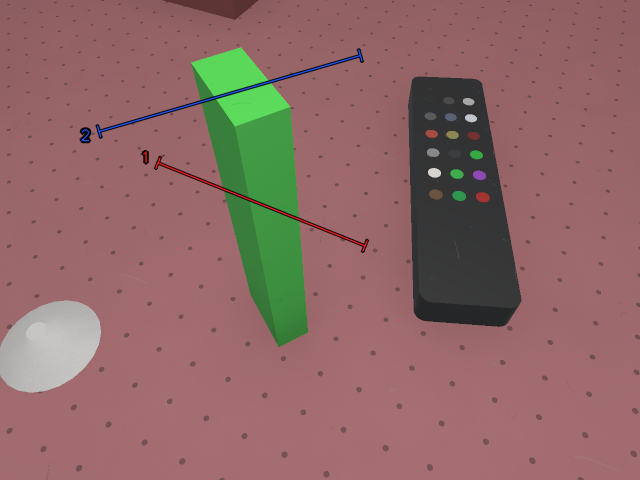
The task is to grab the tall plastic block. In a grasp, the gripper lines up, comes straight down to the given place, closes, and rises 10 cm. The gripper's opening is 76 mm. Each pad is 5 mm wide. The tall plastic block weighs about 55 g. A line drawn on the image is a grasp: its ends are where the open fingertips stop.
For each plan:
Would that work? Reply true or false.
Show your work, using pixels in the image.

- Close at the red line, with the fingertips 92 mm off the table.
Open fingertips: (158, 162) and (364, 245)
Way in: clear.
The fingers overlap it by 35 mm from their tips.
They meet a corner or a slope.
That's too steep for friction to hold.
Answer: false
